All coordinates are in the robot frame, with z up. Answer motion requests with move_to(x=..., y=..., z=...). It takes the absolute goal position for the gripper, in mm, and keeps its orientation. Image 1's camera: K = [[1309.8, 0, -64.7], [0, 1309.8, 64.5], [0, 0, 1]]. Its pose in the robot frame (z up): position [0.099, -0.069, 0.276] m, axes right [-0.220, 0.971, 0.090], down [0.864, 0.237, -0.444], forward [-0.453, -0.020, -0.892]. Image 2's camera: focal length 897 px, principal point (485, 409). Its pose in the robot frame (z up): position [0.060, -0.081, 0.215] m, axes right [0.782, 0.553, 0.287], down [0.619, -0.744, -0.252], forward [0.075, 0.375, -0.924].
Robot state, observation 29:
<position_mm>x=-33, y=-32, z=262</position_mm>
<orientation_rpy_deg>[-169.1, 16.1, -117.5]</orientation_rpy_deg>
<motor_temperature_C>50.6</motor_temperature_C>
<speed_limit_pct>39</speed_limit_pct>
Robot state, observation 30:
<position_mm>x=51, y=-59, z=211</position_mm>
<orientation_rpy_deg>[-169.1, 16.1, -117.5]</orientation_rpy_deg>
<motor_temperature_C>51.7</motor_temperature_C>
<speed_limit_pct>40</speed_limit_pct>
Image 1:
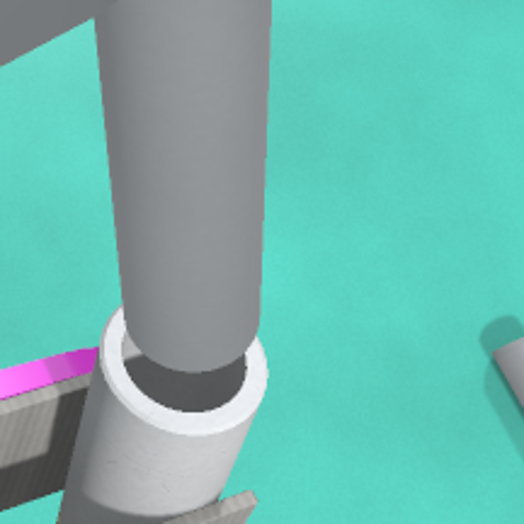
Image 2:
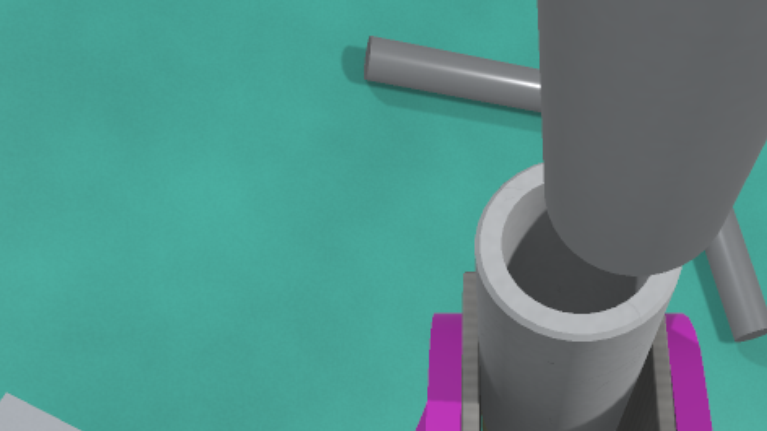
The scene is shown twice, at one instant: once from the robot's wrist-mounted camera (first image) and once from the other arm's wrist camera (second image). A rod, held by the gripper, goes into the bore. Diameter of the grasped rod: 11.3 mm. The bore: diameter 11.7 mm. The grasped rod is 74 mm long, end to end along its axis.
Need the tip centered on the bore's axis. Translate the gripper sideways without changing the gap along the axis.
move_to(x=47, y=-58, z=210)
